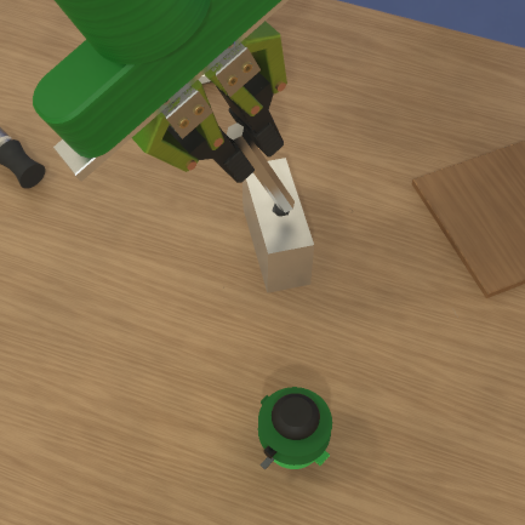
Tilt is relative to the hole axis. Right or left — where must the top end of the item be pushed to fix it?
It must be pushed to the right.
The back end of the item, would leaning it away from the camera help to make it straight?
Yes
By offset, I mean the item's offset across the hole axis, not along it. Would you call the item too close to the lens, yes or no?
Yes
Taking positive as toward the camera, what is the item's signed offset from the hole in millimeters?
+4.0 mm
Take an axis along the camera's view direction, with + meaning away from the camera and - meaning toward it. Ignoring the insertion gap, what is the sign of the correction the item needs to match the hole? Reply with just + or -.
+
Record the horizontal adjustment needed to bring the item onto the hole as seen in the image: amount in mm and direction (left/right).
2.8 mm left
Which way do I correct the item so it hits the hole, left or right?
left
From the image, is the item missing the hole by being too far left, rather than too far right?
No
